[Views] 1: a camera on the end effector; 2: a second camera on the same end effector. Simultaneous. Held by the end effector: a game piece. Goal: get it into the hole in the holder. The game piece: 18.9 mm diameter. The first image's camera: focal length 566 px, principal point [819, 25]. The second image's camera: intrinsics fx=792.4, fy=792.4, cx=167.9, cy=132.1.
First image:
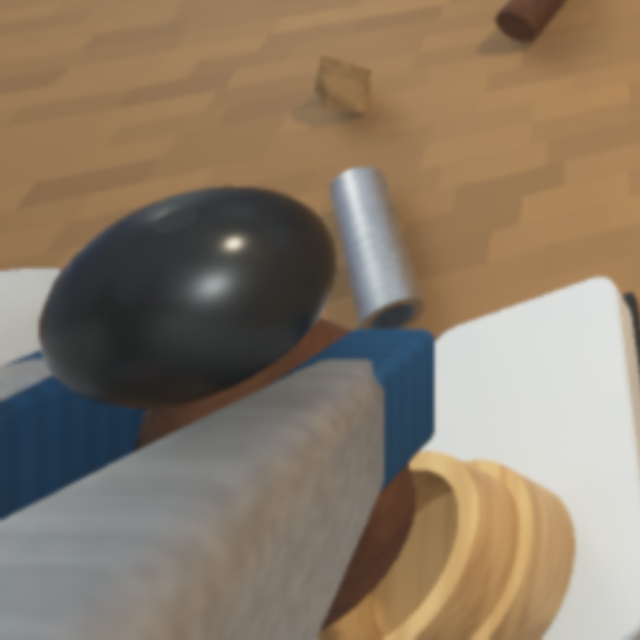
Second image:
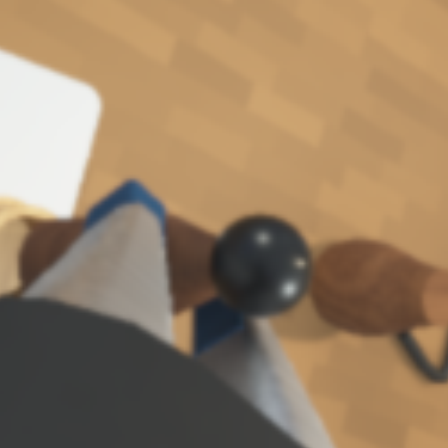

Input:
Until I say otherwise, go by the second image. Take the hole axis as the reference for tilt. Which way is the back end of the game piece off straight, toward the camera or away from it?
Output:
Away from the camera, by 17°.

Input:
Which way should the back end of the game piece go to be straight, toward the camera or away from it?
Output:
Toward the camera, by 17°.

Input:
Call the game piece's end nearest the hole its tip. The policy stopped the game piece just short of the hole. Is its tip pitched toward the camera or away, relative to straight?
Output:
Its tip is pitched toward the camera.

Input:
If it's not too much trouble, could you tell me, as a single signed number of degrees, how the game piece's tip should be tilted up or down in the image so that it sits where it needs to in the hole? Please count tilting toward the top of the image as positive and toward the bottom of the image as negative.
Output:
+7°
